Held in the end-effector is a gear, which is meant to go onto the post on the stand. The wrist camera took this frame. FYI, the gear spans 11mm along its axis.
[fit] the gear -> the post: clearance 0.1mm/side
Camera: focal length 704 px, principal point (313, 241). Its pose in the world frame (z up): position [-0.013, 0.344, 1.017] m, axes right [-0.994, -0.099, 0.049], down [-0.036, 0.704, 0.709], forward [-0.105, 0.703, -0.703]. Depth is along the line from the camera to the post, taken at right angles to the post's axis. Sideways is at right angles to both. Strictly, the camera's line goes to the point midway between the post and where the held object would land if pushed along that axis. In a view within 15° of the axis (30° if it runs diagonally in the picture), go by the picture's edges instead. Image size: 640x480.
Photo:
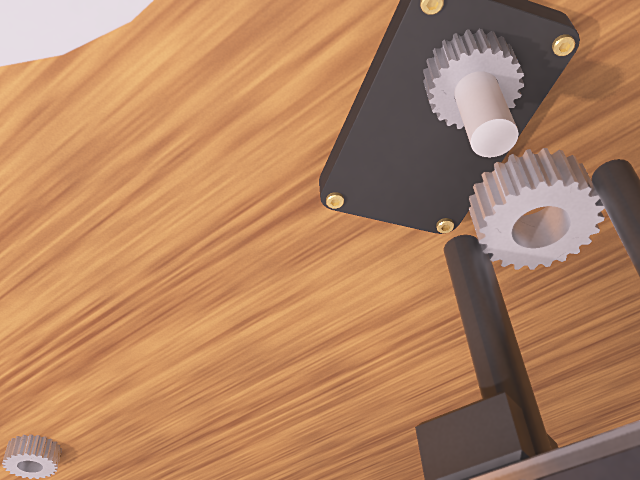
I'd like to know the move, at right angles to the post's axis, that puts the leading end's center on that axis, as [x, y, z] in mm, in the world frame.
[-0.5, 5.6, 0.0]
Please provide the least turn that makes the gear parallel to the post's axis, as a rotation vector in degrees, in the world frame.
[0, 0, 0]
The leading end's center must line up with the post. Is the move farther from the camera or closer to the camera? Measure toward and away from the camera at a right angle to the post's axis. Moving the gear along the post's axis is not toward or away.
Farther
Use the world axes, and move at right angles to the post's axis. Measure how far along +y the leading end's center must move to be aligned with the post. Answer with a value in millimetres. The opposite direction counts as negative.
5.6
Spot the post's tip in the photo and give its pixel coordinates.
(494, 138)
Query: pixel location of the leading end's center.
(527, 195)
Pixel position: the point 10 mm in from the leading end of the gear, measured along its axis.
(539, 224)
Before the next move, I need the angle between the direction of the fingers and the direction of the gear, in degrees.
2°
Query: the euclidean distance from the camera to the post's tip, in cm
19.7 cm
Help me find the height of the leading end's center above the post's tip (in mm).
29.3 mm
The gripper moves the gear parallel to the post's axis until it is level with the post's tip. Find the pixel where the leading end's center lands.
(498, 121)
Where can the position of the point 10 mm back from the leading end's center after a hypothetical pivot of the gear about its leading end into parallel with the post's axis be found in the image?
(539, 224)
